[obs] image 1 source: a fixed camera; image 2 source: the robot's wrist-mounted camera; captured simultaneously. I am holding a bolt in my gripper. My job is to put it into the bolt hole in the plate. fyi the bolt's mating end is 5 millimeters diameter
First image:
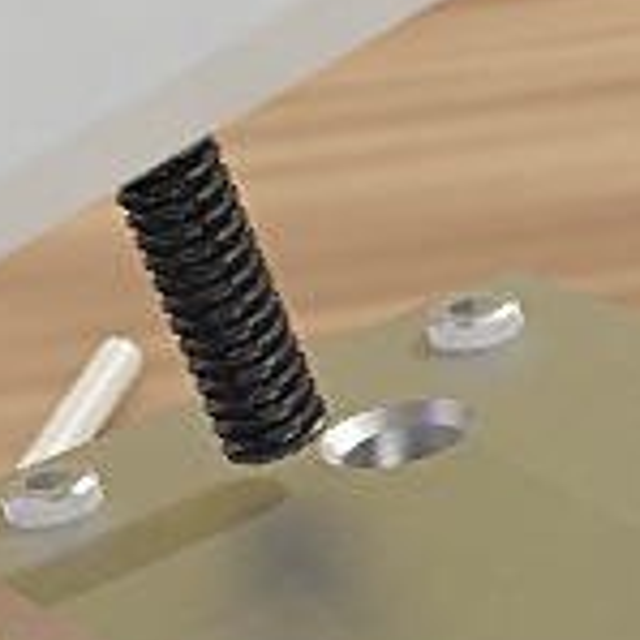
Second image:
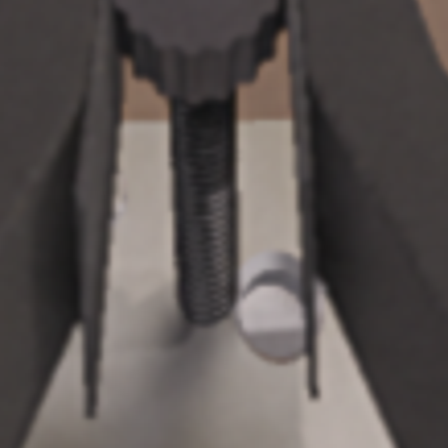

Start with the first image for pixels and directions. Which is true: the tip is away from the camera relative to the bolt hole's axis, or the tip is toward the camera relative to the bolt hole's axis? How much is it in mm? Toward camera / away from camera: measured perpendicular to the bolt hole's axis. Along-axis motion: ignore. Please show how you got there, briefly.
The first image: tip at (277, 438), bolt hole at (398, 433)
The second image: tip at (207, 289), bolt hole at (278, 305)
Let g be the gap along the axis, d the offset away from the first image's camera, and s the offset to the right in the first image
s ≈ -5.2 mm
In the first image it looks 0.9 mm out along the axis: 0.93 g + 0.37 d = 0.9
In the second image it looks -0.9 mm out along the axis: 0.47 g + 0.88 d - 0.04 s = -0.9
Solving: g = 1.9 mm, d = -2.3 mm
Final answer: toward, 2.3 mm

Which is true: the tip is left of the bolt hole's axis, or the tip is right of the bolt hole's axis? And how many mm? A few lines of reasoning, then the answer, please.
Tip at (277, 438), bolt hole at (398, 433)
Gap along the axis ≈ 1.9 mm
Pushed straight in, it lands at (286, 478)
Its miss has a component of 119.3 px left
Scale that way ≈ 23.12 px/mm
Offset = 119.3 / 23.12 = 5.2 mm
Final answer: left, 5.2 mm

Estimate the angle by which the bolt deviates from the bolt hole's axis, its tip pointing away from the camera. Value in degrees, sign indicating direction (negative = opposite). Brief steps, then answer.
If it were straight, the bolt would be seen about 69° from end-on
It's seen about 66° from end-on
Its tail end leans 69 - 66 = 3° toward the camera, so its tip points away from the camera
Final answer: 3

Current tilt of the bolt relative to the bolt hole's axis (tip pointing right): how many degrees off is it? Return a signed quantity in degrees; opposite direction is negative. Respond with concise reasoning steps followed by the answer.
Tip at (277, 438)
10 mm back along its center line: (194, 237)
If it were straight, that would be at (227, 222)
The difference has a component of 35.0 px left
At about 23.74 px/mm, that's 35.0 / 23.74 = 1.5 mm
Its tail end leans asin(1.5 / 10) = 9° that way, so its tip points right
Final answer: 9
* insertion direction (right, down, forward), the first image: [0.19, 0.90, 0.38]
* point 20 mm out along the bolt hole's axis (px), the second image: (323, 133)
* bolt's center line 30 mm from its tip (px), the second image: (200, 14)
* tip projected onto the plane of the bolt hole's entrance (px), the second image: (204, 305)
